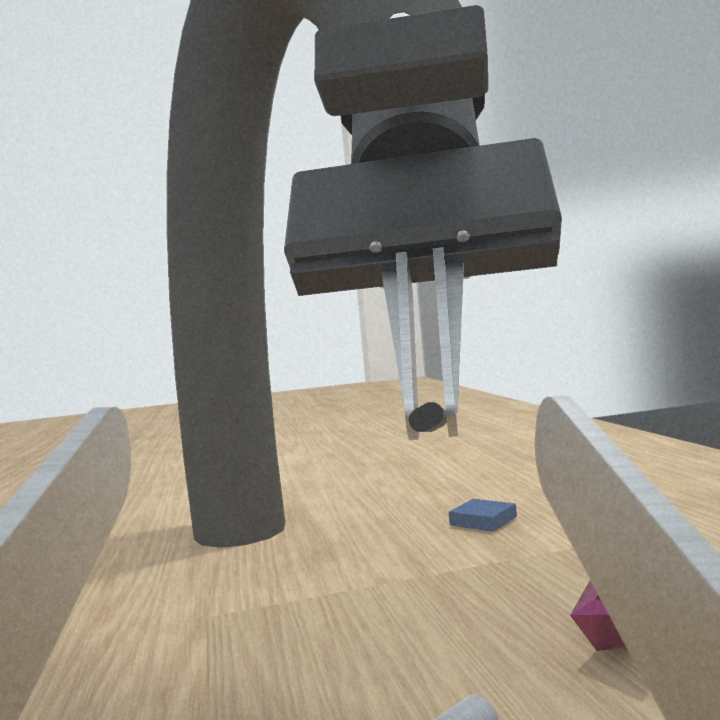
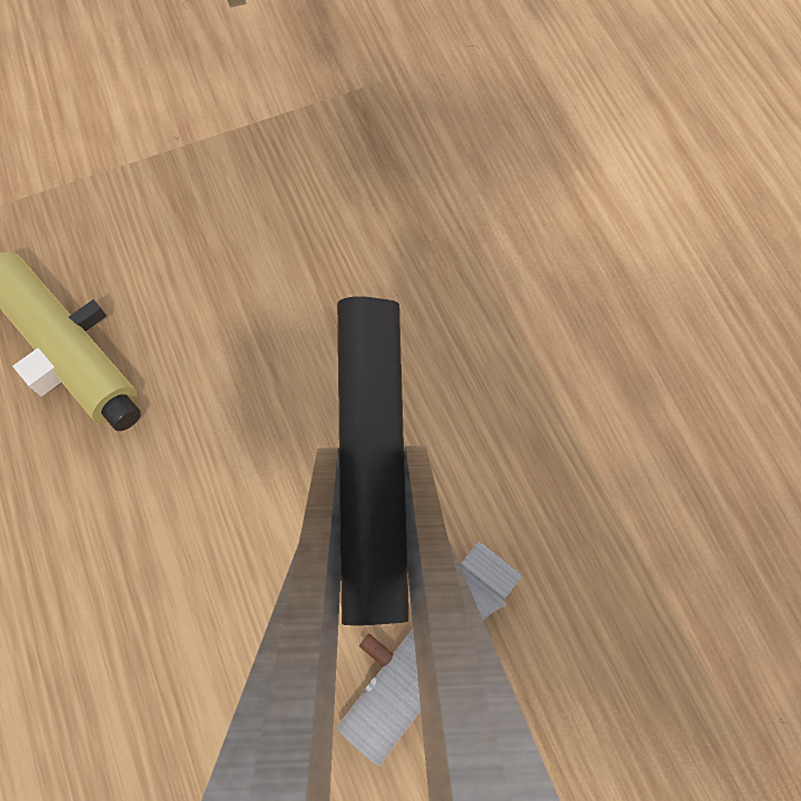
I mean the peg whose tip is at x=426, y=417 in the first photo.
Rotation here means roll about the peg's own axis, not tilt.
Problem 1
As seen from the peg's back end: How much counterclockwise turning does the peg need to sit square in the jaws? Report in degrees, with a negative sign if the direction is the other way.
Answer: 24
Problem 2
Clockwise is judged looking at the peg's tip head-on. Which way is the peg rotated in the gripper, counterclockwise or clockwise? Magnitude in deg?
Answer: counterclockwise, 24°
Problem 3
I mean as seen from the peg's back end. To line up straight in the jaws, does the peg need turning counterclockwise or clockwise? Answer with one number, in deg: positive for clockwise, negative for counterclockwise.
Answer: -24
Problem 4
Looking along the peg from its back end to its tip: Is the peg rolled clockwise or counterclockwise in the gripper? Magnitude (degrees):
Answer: clockwise, 24°
